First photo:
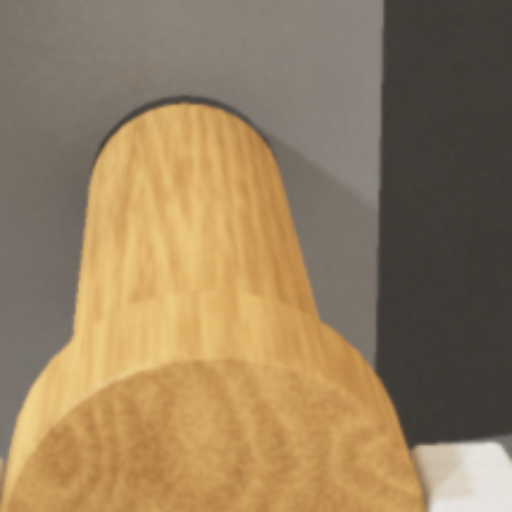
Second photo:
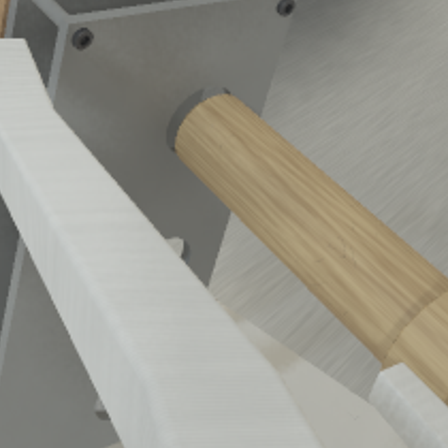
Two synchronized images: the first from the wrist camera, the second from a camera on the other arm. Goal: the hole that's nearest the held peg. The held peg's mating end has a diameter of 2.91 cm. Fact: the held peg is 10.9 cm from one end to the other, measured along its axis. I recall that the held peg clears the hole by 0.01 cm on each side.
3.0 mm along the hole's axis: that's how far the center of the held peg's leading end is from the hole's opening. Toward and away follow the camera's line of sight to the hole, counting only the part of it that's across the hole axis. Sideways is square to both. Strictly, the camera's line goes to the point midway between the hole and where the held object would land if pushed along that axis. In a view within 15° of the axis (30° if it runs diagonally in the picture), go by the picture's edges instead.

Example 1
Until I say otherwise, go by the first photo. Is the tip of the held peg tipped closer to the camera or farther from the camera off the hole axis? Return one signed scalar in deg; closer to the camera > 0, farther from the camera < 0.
0
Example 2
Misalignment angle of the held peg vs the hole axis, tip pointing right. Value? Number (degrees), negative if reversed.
0
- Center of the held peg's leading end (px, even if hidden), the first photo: [185, 194]
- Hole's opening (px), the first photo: [185, 188]
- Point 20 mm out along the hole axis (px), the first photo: [188, 230]
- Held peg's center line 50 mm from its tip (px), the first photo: [194, 314]
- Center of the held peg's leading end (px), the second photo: [205, 125]
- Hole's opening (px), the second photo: [200, 121]
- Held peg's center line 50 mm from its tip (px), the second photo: [312, 225]
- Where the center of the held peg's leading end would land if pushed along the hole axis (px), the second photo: [200, 120]
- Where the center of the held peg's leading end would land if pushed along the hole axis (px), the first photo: [185, 188]
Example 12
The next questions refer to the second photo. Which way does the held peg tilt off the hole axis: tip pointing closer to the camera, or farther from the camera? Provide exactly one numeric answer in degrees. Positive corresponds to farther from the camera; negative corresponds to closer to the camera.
0
